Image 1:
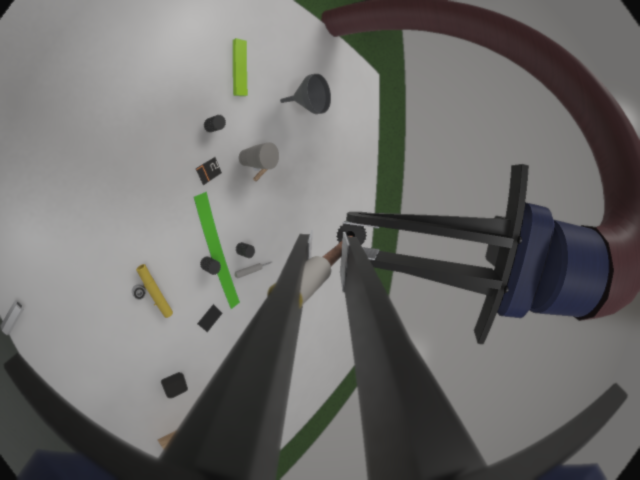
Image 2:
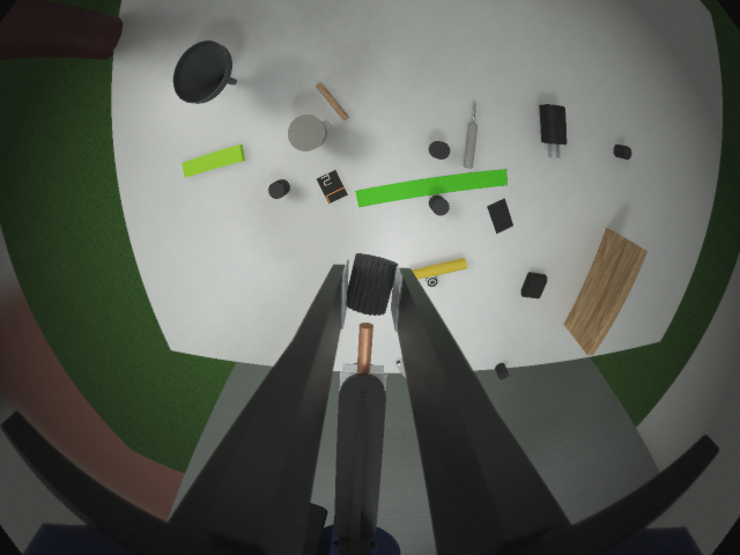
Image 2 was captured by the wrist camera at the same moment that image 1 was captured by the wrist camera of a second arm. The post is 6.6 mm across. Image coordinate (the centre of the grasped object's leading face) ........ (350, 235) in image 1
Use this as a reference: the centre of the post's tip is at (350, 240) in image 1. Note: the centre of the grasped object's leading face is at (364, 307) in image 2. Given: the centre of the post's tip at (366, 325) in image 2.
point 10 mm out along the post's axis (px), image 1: (354, 237)
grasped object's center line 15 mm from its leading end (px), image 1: (353, 234)
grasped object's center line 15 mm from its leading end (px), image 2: (372, 275)
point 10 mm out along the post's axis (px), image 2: (367, 305)
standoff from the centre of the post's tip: 8.0 mm
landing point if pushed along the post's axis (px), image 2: (364, 323)
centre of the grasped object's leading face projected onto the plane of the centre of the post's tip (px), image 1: (346, 238)

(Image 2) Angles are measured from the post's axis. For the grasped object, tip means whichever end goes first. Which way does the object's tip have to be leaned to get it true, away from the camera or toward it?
Away

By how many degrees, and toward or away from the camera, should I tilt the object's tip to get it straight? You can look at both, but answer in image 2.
5 degrees, away from the camera.

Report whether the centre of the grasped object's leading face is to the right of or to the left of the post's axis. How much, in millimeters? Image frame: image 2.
1.1 mm left

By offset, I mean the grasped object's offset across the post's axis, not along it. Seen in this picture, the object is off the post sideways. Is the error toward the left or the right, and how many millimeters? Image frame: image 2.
Toward the left, 1.1 mm

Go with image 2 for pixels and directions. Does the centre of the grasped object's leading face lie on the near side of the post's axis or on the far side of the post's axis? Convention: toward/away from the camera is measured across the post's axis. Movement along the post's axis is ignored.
far side

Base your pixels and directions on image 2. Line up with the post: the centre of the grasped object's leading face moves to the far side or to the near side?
near side

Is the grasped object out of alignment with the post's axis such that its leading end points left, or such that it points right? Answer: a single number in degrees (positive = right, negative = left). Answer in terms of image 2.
-10

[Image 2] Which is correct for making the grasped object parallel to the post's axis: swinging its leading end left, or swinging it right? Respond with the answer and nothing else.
right

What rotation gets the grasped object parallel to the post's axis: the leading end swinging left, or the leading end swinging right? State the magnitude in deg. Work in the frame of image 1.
6° left

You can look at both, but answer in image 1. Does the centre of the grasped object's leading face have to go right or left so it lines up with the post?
right
